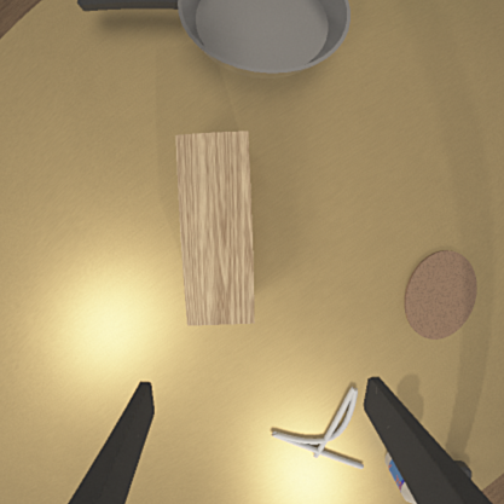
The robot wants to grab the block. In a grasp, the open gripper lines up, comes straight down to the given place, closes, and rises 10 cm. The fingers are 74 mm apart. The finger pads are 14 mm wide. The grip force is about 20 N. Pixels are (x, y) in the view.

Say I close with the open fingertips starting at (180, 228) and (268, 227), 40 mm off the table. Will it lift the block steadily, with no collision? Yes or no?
Yes
